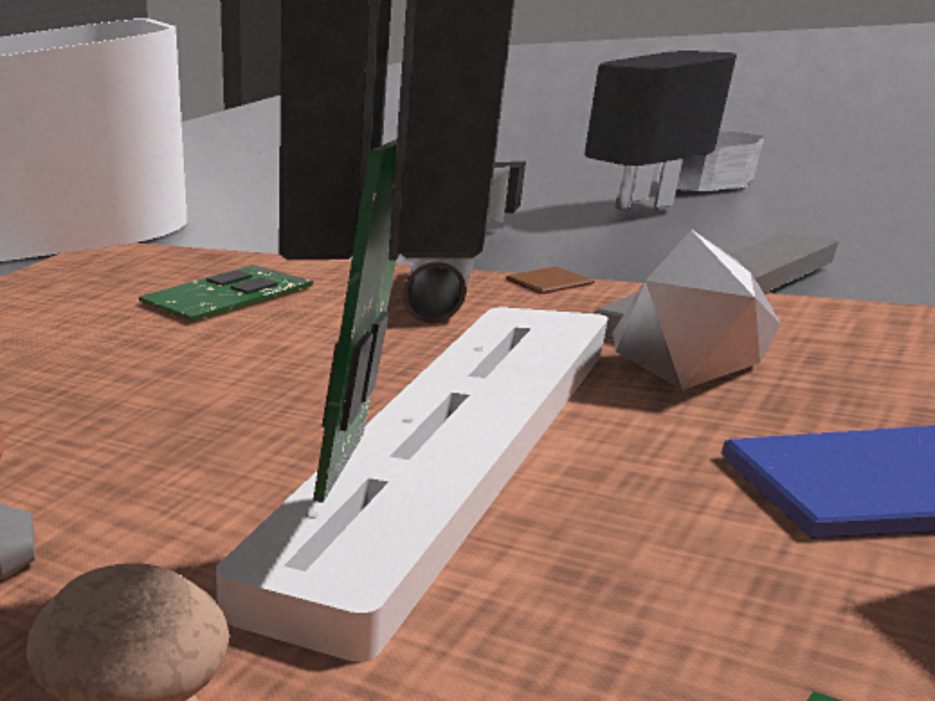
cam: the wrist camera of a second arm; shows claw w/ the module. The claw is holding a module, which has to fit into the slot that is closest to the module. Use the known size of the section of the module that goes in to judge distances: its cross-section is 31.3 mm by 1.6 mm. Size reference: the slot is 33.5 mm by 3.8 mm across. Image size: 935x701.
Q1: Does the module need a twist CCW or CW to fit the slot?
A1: It needs a 12.2° twist CW.

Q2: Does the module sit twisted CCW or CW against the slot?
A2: It sits twisted 12.2° CCW.

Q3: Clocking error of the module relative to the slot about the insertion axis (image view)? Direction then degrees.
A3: CCW 12.2 deg

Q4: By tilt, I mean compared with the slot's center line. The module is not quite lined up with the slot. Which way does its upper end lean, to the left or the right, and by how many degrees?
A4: To the right, 7.5°

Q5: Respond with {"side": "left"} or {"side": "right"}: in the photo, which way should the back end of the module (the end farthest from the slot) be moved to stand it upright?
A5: {"side": "left"}

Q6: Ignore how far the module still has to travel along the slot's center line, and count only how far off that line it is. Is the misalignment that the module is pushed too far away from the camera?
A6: No

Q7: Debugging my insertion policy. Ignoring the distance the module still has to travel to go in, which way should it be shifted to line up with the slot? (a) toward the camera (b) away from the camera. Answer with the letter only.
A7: b

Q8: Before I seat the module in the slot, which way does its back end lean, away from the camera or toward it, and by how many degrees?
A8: Away from the camera, by 4.6 degrees.

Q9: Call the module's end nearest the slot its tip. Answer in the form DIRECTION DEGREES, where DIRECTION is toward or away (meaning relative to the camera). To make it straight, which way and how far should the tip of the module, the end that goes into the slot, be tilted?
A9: away 4.6

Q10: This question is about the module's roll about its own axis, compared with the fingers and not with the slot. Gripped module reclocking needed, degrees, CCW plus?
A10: +2.6°

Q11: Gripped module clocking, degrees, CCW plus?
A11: -2.6°

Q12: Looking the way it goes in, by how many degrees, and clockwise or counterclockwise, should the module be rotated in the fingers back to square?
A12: It should be rotated 2.6° counterclockwise back to square.
